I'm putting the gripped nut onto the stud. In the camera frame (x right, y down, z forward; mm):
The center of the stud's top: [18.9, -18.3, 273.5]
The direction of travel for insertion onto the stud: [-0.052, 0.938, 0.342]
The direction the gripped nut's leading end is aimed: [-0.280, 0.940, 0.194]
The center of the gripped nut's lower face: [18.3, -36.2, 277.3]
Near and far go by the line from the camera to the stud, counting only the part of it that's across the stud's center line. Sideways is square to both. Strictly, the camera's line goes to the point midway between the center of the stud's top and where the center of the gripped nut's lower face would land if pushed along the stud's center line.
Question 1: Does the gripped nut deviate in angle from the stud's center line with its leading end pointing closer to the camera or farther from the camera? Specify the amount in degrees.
9 deg closer

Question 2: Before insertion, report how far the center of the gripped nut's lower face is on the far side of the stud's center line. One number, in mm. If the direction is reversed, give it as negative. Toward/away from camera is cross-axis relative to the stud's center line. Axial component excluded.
9.5

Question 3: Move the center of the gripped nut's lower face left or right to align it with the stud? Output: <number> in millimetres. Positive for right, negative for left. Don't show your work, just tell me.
2.2

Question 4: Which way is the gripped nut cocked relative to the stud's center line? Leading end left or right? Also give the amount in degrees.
13 deg left
